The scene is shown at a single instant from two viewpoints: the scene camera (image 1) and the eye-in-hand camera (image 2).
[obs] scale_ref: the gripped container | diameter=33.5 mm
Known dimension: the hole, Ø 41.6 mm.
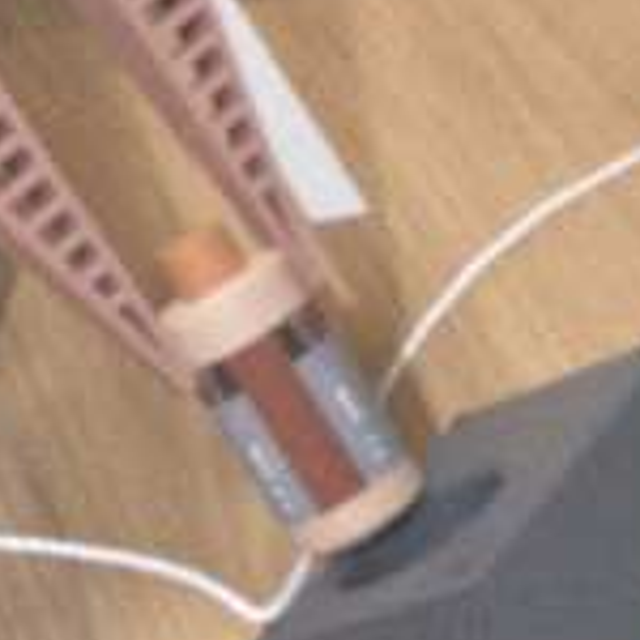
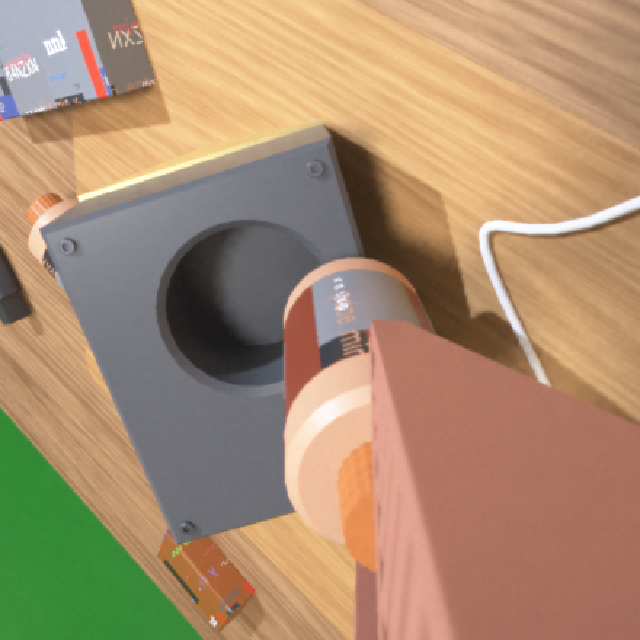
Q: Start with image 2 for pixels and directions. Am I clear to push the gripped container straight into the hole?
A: No. Tilt the gripped container's back end 4° toward the viewer, pivoting on its leading end. Move the gripped container 24.5 mm to the left and 3.6 mm toward the viewer. Then push it straight in.
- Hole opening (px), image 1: [416, 527]
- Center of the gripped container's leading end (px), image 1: [365, 522]
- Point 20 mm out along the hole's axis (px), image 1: [362, 452]
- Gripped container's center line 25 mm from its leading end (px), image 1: [305, 427]
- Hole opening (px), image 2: [250, 312]
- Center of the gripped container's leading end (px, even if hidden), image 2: [352, 320]
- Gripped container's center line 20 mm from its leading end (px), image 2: [360, 358]
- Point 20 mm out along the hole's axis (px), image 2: [246, 342]
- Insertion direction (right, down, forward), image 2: [-0.01, -0.32, 0.95]
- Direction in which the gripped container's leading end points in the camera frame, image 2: [-0.02, -0.39, 0.92]
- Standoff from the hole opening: 1.3 mm
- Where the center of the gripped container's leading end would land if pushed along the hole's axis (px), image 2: [351, 318]
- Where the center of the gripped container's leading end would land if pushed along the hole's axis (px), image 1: [368, 527]
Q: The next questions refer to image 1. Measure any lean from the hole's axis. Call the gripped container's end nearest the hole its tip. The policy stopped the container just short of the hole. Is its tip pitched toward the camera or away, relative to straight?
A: Its tip is pitched toward the camera.
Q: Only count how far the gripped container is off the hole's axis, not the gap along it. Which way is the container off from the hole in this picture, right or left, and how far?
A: Left, 8.5 mm
